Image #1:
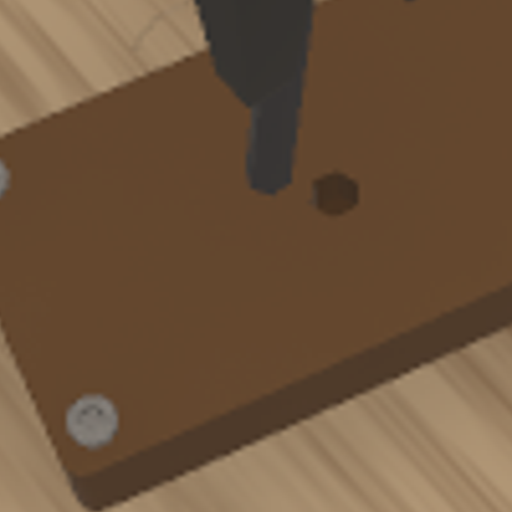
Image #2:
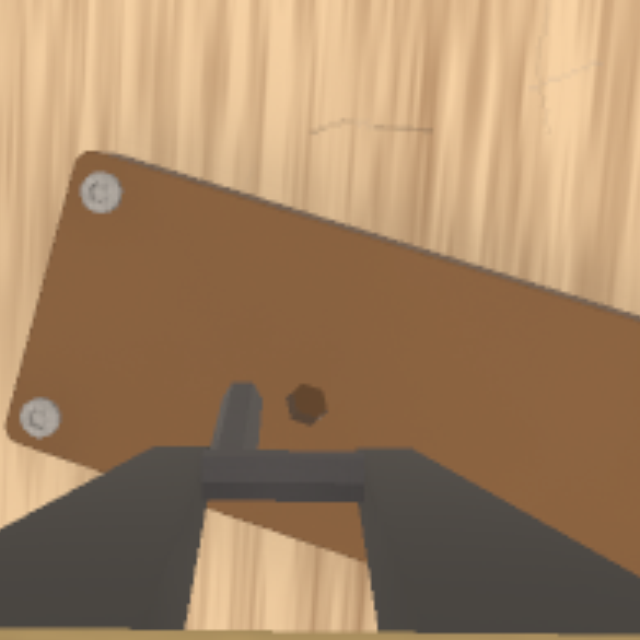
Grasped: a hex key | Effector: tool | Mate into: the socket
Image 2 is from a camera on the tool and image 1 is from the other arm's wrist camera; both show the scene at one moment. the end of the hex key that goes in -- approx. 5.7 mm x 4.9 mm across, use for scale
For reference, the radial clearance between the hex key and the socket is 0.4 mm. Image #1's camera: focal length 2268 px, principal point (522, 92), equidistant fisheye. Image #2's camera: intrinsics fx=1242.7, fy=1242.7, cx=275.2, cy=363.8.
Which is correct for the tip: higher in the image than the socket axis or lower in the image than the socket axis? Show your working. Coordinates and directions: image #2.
Tip at (242, 398), socket at (306, 404)
Gap along the axis ≈ 10.9 mm
Pushed straight in, it lands at (256, 386)
Its miss has a component of 16.7 px toward the top of the picture
Scale that way ≈ 6.64 px/mm
Offset = 16.7 / 6.64 = 2.5 mm
Answer: higher
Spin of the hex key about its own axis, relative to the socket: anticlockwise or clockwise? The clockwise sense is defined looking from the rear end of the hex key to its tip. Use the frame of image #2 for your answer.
anticlockwise
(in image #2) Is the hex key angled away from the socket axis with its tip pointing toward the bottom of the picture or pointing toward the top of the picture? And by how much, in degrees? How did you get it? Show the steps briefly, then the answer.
Tip at (242, 398)
30 mm back along its center line: (233, 450)
If it were straight, that would be at (195, 440)
The difference has a component of 8.7 px toward the bottom of the picture
At about 8.41 px/mm, that's 8.7 / 8.41 = 1.0 mm
Its rear end leans asin(1.0 / 30) = 2° that way, so its tip points toward the top of the picture
Answer: 2 degrees up
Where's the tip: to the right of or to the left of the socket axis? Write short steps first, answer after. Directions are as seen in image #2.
Tip at (242, 398), socket at (306, 404)
Gap along the axis ≈ 10.9 mm
Pushed straight in, it lands at (256, 386)
Its miss has a component of 50.8 px to the left
Scale that way ≈ 6.65 px/mm
Offset = 50.8 / 6.65 = 7.6 mm
Answer: left
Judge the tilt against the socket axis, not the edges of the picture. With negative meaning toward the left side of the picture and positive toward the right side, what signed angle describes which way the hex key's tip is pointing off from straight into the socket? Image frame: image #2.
-9°
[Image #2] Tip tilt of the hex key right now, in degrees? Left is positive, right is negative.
+9°
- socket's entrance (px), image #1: (334, 194)
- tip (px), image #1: (267, 177)
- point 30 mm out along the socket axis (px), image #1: (321, 69)
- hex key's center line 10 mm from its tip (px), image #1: (273, 130)
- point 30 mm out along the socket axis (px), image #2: (274, 445)
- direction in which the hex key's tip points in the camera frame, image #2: [0.01, -0.17, 0.98]
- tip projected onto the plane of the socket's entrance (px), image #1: (274, 219)
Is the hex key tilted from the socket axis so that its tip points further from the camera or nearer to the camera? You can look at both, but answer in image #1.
nearer
